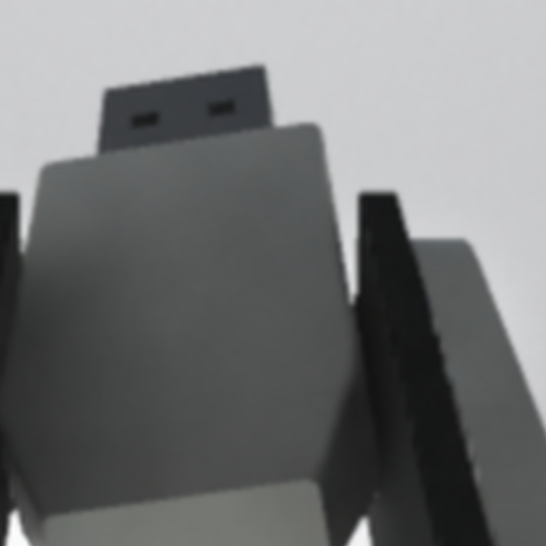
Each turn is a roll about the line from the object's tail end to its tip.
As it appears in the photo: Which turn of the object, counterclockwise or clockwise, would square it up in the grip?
Clockwise
